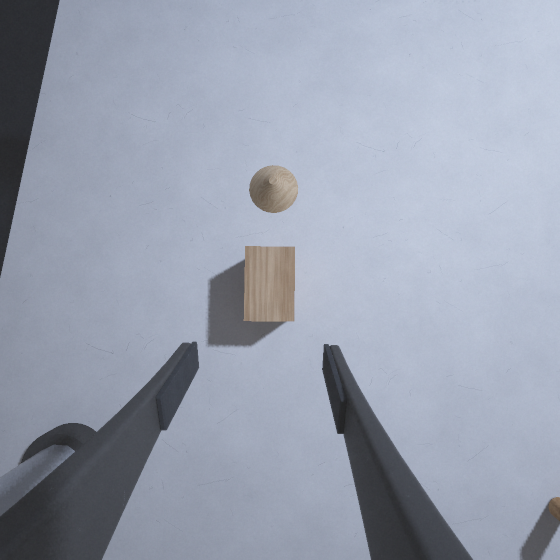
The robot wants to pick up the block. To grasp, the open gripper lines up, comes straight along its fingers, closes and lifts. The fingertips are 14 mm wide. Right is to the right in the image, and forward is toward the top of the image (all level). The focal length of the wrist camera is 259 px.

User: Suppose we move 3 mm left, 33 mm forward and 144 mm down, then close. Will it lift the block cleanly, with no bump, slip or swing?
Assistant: Yes.

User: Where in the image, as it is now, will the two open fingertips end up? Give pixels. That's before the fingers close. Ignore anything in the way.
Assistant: (240, 292) and (297, 293)

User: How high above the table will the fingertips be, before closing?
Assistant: 52 mm

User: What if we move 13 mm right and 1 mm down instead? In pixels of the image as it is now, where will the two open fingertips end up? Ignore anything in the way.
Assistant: (225, 354) and (348, 356)

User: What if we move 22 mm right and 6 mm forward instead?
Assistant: (244, 342) and (368, 344)
